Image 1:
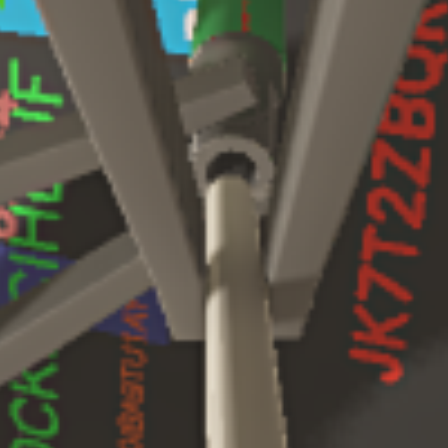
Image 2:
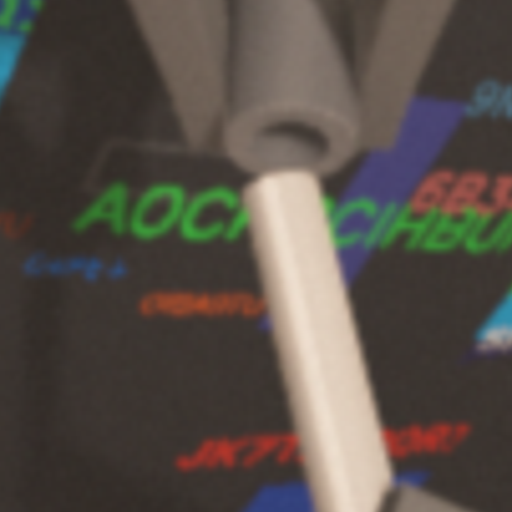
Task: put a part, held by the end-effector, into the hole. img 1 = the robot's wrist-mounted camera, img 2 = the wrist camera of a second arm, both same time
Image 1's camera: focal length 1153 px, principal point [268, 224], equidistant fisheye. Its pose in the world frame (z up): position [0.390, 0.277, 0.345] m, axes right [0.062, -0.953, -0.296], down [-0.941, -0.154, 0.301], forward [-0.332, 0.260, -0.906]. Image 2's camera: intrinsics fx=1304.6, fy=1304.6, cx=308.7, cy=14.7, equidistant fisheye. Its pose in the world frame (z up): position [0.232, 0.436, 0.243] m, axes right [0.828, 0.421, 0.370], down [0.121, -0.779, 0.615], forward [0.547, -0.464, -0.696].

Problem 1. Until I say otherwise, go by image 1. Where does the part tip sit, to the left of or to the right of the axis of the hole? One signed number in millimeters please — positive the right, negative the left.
-0.1
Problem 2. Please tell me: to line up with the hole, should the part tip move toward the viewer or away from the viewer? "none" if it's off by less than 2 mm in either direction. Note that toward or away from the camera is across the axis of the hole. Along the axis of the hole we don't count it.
none
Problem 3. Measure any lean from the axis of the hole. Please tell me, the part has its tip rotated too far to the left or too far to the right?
Too far to the left.
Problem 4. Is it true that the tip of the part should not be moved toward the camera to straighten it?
No
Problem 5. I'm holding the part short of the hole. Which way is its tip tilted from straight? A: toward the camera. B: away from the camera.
B
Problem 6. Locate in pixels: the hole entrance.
[232, 173]
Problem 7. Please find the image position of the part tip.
[230, 198]
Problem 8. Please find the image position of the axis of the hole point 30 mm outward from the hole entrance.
[227, 263]
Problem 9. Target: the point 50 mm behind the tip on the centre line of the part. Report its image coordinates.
[236, 293]
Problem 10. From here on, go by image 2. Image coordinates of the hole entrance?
[289, 145]
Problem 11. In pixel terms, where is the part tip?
[279, 188]
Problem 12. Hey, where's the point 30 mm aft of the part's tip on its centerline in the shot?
[334, 419]
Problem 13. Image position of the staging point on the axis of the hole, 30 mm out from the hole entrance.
[286, 359]
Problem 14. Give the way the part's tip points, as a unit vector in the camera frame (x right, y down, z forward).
[-0.22, -0.85, 0.48]
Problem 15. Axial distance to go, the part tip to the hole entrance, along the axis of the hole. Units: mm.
7.0 mm
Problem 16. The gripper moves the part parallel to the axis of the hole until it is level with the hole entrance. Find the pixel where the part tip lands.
[280, 142]
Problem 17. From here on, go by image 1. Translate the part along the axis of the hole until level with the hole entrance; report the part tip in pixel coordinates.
[231, 179]
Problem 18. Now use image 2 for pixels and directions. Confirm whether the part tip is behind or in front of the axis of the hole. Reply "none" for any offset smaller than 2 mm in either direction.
none
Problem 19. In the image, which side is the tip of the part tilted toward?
Left
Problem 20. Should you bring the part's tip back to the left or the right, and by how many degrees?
The right, 13°
